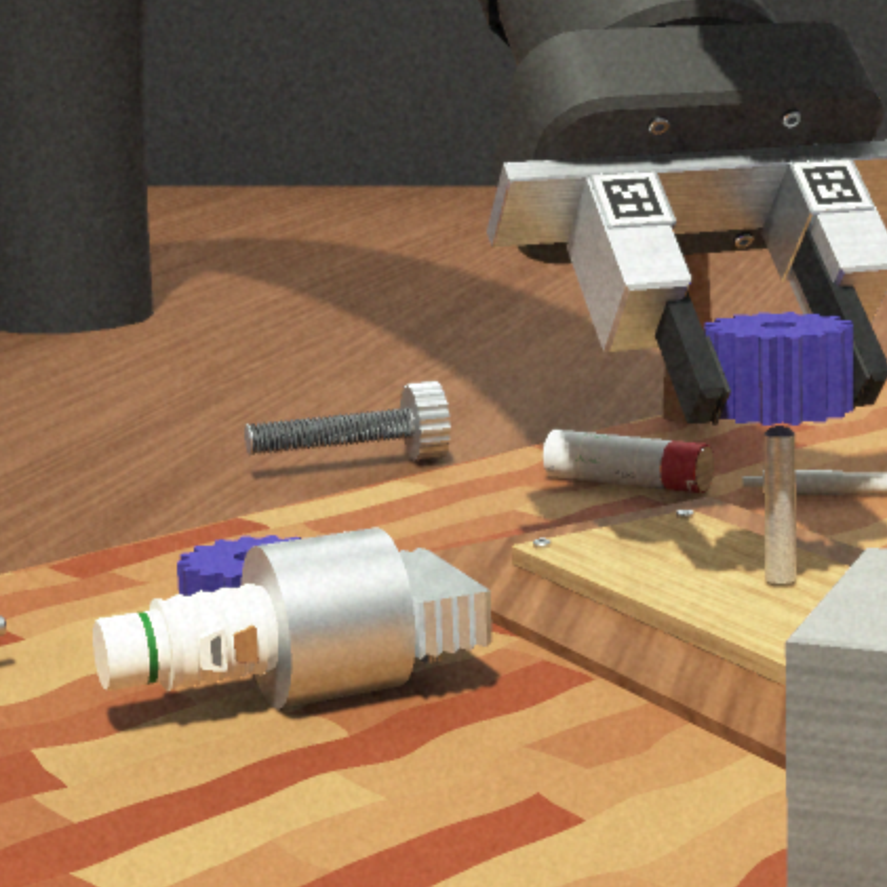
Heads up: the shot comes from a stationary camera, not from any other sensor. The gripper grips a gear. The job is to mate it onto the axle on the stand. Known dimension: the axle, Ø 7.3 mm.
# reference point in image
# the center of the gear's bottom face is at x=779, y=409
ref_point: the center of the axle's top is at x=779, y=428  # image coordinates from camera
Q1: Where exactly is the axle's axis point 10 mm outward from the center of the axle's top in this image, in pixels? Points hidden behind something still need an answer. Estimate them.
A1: x=779, y=385
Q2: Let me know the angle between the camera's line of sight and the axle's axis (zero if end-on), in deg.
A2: 77
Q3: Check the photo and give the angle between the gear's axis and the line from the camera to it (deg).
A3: 78
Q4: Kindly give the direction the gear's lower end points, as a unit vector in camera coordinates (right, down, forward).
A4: [0.03, 0.98, 0.19]
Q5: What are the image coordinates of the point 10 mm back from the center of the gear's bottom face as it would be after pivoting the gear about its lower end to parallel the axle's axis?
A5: x=778, y=366
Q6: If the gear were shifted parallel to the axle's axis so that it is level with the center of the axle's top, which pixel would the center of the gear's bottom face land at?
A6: x=779, y=428
